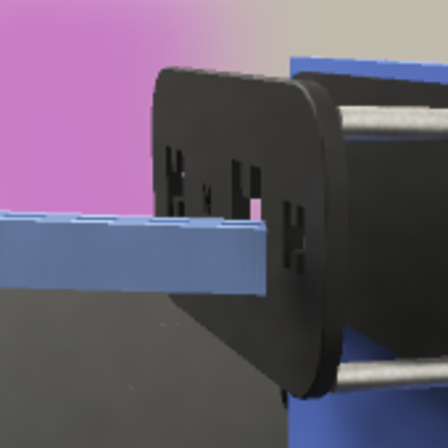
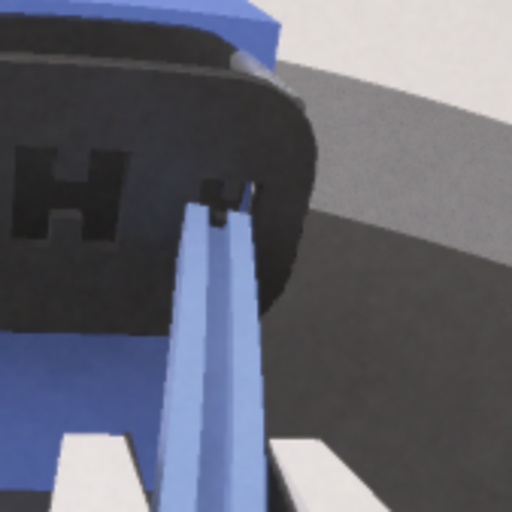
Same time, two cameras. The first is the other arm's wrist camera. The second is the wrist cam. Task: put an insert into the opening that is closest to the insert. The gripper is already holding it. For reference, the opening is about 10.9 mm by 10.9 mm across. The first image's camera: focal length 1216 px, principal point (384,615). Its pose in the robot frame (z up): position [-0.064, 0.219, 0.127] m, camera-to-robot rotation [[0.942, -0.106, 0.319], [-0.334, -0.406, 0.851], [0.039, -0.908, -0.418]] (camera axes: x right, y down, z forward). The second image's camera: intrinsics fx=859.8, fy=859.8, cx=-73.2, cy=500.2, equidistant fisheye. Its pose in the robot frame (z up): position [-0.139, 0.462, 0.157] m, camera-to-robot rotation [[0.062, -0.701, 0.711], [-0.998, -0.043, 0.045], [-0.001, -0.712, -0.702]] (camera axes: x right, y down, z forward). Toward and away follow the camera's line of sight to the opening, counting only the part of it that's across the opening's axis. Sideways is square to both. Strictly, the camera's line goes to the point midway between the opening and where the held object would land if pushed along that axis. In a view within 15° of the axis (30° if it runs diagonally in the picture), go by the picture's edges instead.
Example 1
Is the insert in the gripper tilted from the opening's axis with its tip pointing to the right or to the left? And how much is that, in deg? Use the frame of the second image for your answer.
11.8° right
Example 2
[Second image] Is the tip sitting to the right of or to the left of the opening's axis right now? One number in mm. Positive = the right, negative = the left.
-5
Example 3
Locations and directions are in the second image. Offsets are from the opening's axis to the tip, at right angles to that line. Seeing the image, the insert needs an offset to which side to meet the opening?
The right
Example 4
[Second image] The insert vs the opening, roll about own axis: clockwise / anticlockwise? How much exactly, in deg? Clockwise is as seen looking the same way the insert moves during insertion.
0.0°
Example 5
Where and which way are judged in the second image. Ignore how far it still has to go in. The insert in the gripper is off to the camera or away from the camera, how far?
Away from the camera, 1 mm.
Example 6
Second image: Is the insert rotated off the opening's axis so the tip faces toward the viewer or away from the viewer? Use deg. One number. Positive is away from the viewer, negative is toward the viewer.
10.4
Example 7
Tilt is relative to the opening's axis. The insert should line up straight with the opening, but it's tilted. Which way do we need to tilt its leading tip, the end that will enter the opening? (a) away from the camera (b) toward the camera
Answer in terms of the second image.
b
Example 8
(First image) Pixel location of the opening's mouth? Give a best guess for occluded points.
(293,238)
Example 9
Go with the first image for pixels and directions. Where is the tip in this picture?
(265,257)
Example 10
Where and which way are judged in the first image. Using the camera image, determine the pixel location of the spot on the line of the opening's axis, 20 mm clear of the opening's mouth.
(174,240)
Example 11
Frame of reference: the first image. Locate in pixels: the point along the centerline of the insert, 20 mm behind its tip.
(143,253)
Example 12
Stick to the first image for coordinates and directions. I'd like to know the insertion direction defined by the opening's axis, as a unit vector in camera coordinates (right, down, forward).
[0.92, -0.13, 0.36]
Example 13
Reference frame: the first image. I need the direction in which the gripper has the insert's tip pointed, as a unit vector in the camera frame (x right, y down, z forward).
[0.99, -0.01, 0.13]
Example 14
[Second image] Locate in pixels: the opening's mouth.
(227,209)
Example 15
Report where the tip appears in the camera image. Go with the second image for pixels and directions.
(213,236)
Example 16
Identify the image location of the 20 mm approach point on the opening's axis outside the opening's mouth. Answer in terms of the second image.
(264,268)
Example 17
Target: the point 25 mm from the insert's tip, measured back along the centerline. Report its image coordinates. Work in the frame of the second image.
(212,310)
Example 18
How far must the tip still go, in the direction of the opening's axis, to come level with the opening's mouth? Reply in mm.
4 mm
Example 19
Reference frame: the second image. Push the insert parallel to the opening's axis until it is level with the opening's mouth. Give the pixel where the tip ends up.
(207,226)
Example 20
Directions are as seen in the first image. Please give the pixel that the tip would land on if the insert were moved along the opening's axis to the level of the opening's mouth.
(287,257)
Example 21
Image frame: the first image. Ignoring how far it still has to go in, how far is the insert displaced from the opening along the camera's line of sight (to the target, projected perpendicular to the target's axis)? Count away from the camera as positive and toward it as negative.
+4 mm
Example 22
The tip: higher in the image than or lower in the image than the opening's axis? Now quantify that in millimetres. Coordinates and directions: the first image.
3 mm lower
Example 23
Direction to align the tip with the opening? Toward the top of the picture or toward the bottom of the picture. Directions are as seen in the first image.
up
